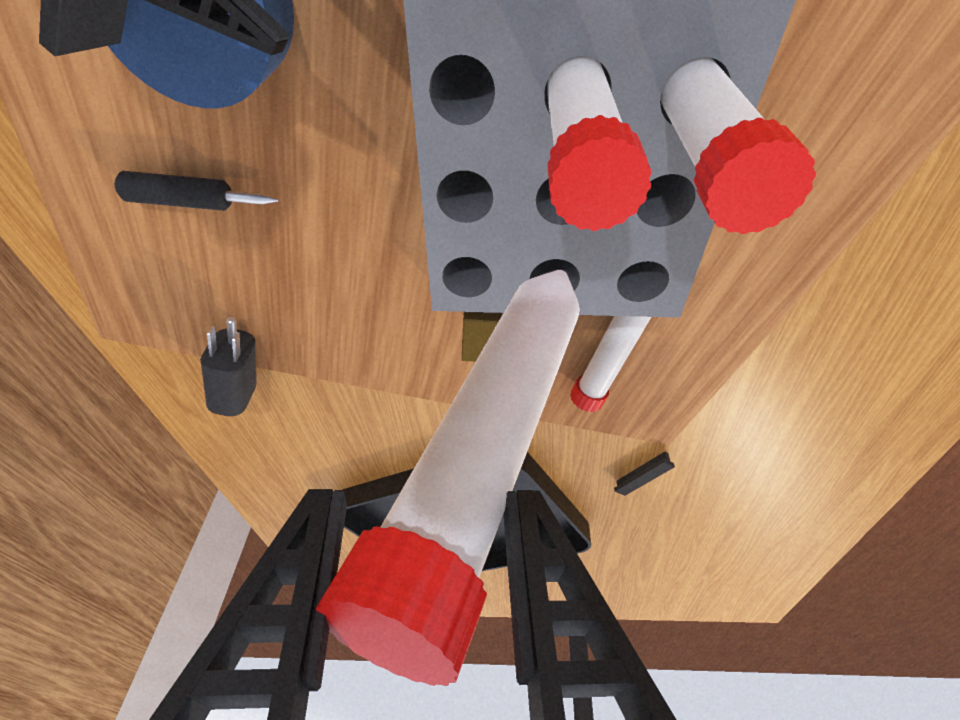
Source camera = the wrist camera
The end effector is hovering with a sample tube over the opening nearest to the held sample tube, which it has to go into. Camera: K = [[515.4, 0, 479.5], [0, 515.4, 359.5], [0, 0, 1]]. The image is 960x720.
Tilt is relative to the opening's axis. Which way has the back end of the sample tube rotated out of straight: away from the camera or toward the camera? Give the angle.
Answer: Toward the camera, 9°
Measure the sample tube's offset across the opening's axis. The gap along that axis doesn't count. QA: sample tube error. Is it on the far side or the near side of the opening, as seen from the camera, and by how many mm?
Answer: Near side, 1.6 mm
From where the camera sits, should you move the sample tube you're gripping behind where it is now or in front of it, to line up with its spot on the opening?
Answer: Behind
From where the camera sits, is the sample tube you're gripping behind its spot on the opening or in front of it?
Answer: In front
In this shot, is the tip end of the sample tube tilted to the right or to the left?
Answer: It's tilted to the right.
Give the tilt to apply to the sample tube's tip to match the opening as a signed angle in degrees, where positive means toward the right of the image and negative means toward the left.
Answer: -16°
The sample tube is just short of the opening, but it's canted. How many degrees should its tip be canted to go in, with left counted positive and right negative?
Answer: +16°
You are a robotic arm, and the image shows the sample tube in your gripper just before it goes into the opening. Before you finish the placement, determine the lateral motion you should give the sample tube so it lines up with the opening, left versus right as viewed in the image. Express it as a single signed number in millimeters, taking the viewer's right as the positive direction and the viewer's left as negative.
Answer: +3.9 mm
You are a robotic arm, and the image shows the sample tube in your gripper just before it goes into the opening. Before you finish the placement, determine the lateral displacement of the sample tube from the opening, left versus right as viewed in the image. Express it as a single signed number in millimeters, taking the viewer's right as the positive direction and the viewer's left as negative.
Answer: -3.9 mm
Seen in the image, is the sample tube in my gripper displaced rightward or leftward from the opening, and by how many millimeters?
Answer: Leftward, 3.9 mm
